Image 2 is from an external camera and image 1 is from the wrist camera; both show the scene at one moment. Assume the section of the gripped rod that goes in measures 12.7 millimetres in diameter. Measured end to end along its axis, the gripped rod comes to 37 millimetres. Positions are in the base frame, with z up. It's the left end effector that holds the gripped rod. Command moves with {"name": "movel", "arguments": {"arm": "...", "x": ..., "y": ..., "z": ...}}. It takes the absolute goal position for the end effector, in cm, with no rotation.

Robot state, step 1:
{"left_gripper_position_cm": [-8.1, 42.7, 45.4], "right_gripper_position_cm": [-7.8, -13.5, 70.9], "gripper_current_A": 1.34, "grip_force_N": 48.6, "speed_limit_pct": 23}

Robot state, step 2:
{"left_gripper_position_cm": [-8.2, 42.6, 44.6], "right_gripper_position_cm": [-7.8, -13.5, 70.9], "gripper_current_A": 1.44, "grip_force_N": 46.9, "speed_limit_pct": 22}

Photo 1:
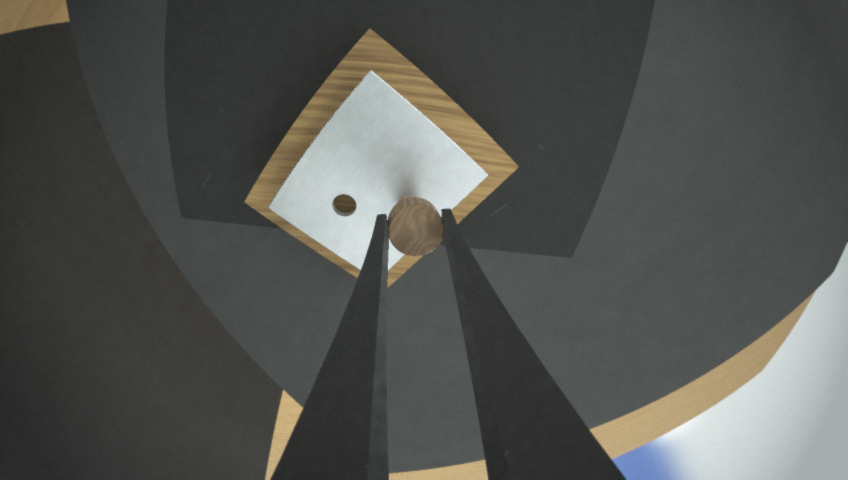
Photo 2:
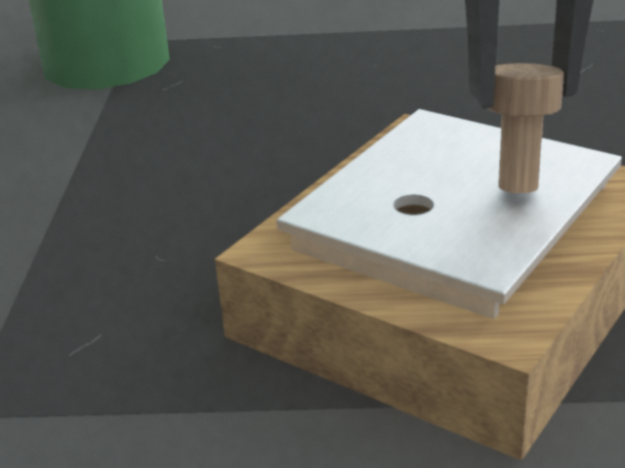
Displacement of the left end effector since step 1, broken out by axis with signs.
[-0.1, -0.1, -0.8]

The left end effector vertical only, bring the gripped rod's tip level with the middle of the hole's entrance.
{"name": "movel", "arguments": {"arm": "left", "x": -8.2, "y": 42.6, "z": 44.4}}

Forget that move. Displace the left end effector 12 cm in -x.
{"name": "movel", "arguments": {"arm": "left", "x": -20.2, "y": 42.6, "z": 44.6}}
